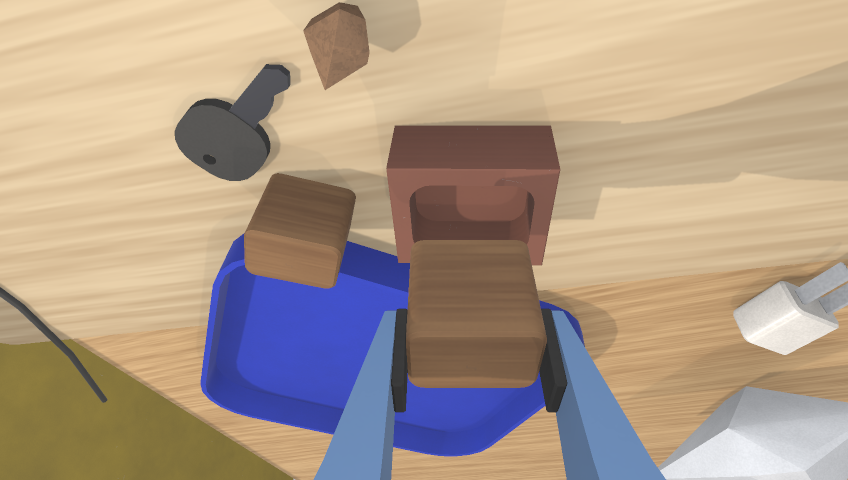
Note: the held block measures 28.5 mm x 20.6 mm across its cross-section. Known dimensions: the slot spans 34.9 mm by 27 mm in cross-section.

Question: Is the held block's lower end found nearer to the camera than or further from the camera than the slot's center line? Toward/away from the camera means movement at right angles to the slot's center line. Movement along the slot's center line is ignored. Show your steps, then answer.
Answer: Leading end at [468, 267], slot at [470, 221]
Gap along the axis ≈ 21.2 mm
Pushed straight in, it lands at [468, 211]
Its miss has a component of 10.8 px nearer to the camera
Scale that way ≈ 2.55 px/mm
Offset = 10.8 / 2.55 = 4.2 mm
So: nearer
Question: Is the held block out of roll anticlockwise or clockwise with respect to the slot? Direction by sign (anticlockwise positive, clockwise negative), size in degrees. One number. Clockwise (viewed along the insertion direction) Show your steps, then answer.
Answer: Across its leading end, its midline runs from [415, 267] to [521, 267]
Matched to the slot, that would run from [415, 268] to [521, 266]
So it's rolled about 2° clockwise
So: -2
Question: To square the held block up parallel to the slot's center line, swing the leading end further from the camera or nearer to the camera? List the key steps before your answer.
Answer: Leading end at [468, 267]
20 mm back along its center line: [472, 332]
If it were straight, that would be at [467, 335]
The difference has a component of 2.6 px nearer to the camera
At about 2.51 px/mm, that's 2.6 / 2.51 = 1.0 mm
Its tail end leans asin(1.0 / 20) = 3° that way, so its leading end points further from the camera
So: nearer
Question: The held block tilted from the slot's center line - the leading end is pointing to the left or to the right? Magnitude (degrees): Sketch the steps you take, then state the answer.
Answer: Leading end at [468, 267]
20 mm back along its center line: [472, 332]
If it were straight, that would be at [467, 335]
The difference has a component of 4.8 px to the right
At about 4.49 px/mm, that's 4.8 / 4.49 = 1.1 mm
Its tail end leans asin(1.1 / 20) = 3° that way, so its leading end points to the left
So: 3 deg left
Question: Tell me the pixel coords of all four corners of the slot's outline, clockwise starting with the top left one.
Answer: [407, 185], [537, 186], [526, 254], [413, 252]
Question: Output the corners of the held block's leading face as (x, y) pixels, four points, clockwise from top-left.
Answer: [413, 240], [525, 240], [516, 292], [416, 292]
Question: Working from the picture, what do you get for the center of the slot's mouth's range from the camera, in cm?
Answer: 14.0 cm
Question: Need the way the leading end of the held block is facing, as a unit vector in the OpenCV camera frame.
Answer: [0.00, -0.67, 0.74]
